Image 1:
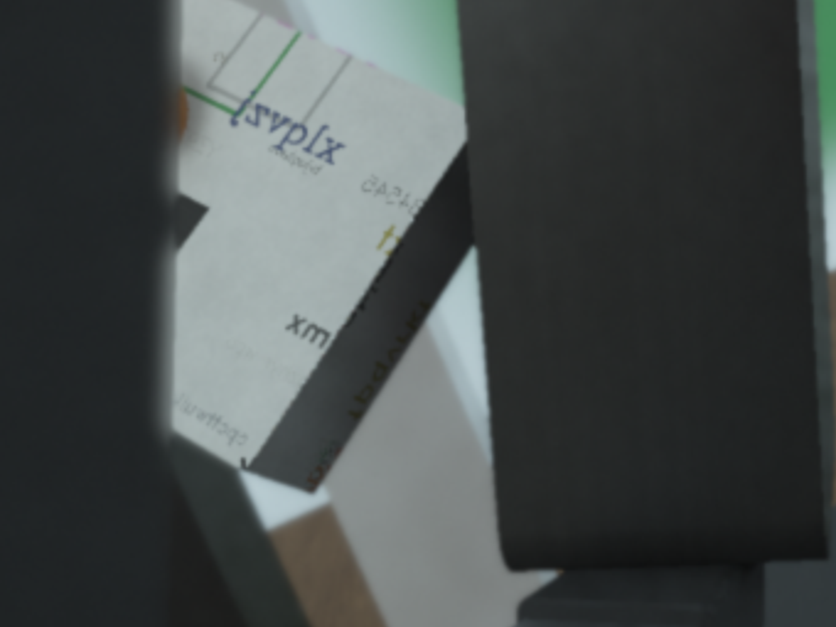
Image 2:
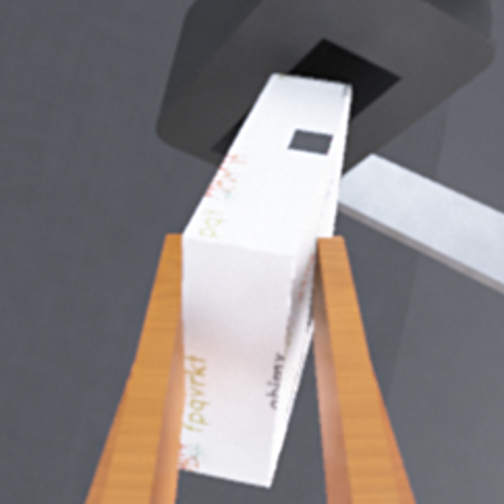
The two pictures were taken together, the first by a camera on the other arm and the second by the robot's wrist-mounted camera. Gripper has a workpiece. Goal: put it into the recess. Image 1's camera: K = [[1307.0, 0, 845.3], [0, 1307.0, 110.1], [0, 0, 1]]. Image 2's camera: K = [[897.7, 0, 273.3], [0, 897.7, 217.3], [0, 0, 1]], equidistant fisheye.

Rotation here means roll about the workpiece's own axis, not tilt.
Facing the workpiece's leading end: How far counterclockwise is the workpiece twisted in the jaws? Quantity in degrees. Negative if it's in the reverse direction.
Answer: +3
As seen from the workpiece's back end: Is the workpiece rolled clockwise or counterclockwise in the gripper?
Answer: clockwise
